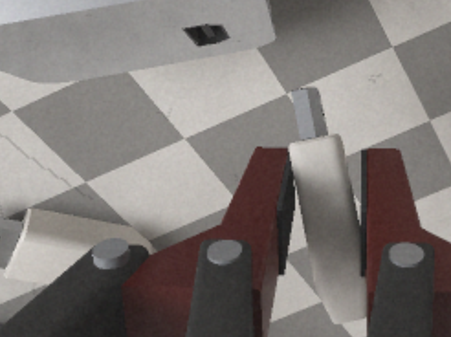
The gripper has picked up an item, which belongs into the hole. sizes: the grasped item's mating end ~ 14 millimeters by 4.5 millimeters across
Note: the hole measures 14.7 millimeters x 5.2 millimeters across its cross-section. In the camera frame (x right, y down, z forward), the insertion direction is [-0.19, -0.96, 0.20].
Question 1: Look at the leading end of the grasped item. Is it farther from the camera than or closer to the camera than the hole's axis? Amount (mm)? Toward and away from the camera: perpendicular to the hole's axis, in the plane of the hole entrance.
Farther, 13.3 mm

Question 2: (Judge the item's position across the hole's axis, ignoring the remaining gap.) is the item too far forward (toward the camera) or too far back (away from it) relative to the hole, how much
too far back, 13.3 mm

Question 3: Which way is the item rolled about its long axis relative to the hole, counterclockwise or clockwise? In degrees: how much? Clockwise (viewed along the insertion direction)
Counterclockwise, 3.4°

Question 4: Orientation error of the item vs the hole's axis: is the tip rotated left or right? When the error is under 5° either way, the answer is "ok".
ok

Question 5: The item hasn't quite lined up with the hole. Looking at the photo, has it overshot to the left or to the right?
It has overshot to the right.

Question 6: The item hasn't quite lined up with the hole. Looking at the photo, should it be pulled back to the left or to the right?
It should be pulled back to the left.

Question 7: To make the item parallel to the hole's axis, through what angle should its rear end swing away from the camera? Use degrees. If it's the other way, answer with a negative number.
1.2
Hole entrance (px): x=208, y=34
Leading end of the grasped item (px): x=306, y=92
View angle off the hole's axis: 77.5°
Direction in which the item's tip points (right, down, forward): [-0.21, -0.95, 0.22]
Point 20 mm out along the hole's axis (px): x=227, y=155
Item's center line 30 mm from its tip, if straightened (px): x=337, y=260
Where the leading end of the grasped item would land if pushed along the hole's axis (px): x=296, y=35
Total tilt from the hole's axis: 1.4°
